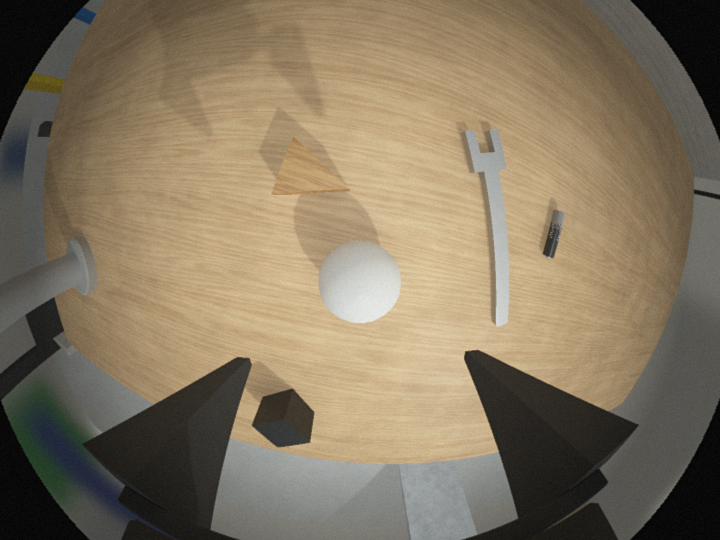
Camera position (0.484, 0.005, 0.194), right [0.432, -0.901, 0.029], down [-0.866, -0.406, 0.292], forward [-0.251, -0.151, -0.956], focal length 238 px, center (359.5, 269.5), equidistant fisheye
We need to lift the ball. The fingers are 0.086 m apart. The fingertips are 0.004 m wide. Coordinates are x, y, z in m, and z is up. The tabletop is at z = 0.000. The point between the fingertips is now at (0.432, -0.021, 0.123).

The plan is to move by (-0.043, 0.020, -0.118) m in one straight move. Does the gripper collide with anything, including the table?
Yes
